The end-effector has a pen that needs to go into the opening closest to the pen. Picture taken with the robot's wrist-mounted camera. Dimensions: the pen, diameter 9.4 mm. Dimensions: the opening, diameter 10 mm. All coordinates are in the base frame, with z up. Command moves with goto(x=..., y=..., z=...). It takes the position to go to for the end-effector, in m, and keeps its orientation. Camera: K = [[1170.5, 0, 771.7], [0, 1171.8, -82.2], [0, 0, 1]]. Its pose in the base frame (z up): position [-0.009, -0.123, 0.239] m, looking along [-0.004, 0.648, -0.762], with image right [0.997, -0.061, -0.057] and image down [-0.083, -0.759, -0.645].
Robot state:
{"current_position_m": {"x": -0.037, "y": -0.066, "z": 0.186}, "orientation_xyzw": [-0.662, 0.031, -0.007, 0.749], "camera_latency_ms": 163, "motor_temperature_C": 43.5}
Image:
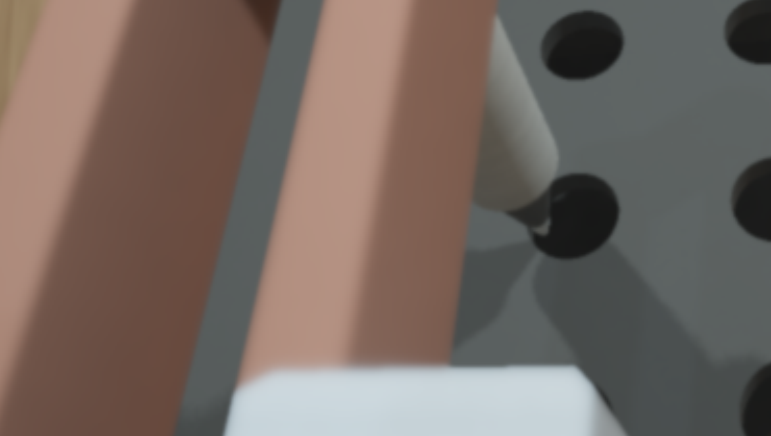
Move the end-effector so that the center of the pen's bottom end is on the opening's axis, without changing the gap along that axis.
goto(x=-0.034, y=-0.064, z=0.186)
